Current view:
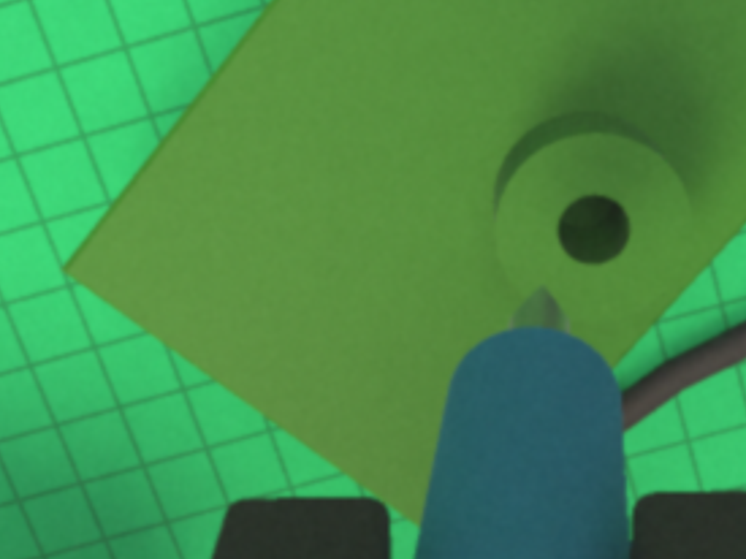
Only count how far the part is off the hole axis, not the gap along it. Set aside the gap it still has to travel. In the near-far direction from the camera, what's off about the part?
It's too far from the camera.

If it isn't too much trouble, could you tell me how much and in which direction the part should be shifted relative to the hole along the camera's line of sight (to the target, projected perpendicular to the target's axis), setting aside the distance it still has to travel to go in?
3 mm toward the camera

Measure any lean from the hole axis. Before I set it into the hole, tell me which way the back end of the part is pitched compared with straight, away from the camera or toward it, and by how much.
Away from the camera by 4.6°

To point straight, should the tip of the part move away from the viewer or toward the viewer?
away

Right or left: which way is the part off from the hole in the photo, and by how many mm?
Left, 7 mm

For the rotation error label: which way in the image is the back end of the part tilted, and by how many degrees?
Left, 6.1°
